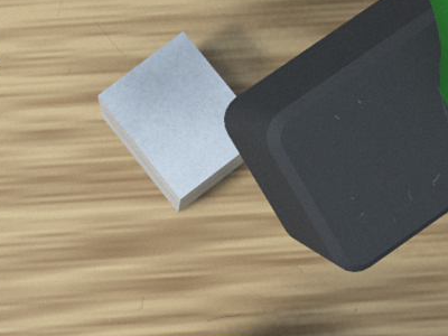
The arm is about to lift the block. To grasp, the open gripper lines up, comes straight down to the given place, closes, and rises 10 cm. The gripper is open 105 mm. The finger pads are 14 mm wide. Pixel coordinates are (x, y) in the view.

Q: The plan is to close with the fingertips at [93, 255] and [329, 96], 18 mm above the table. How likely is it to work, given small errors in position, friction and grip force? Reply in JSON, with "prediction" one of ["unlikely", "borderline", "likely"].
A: {"prediction": "likely"}
